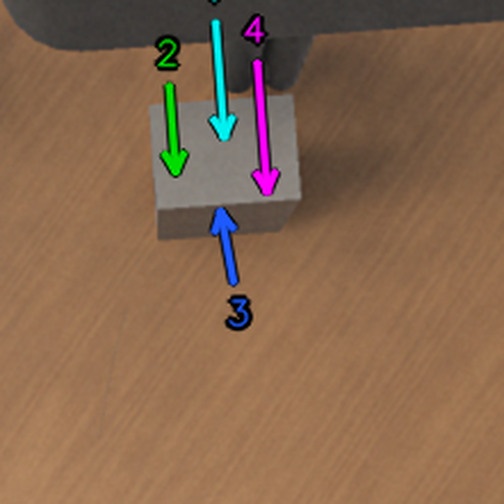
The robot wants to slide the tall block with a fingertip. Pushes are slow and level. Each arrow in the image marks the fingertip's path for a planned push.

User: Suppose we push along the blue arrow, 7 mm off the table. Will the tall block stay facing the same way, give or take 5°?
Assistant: Yes
